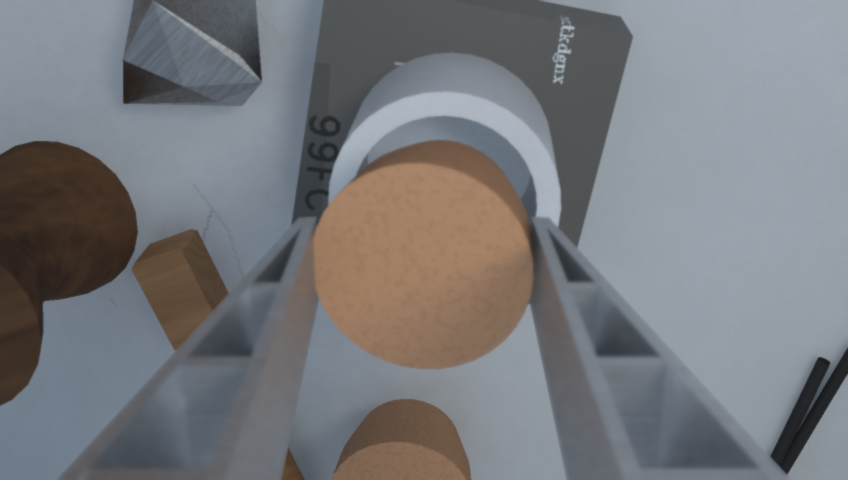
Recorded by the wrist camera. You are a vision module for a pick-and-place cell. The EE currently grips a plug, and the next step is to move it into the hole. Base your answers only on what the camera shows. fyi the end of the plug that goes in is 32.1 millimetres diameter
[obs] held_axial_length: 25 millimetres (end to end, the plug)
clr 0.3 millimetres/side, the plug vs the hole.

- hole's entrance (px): (443, 205)
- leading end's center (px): (442, 212)
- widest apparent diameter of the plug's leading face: 150 px
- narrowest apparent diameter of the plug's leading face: 139 px
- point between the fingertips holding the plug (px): (424, 257)
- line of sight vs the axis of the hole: 20.7°
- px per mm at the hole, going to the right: 5.7
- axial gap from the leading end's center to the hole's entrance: 0.0029 m
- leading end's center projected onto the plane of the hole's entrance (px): (443, 206)
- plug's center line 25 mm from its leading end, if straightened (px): (434, 271)

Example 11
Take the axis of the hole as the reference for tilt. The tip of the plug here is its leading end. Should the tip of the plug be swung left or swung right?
It should be swung left.

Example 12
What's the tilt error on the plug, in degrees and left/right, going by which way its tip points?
4.9° right
